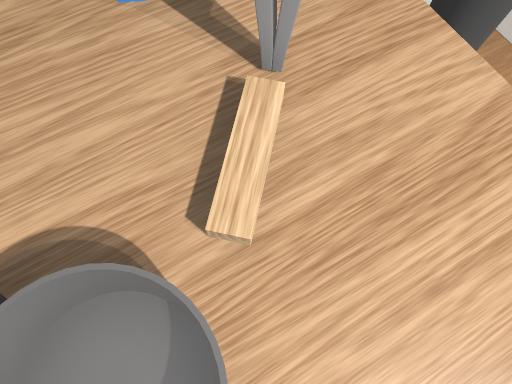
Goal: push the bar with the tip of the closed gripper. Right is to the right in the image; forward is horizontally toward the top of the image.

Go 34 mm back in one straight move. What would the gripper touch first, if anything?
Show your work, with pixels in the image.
Path of the gripper's tip: (273, 62) to (273, 95)
Height above the table: 4 mm to 4 mm
After 25 mm, a finger hits the bar at (271, 80).
Answer: The bar
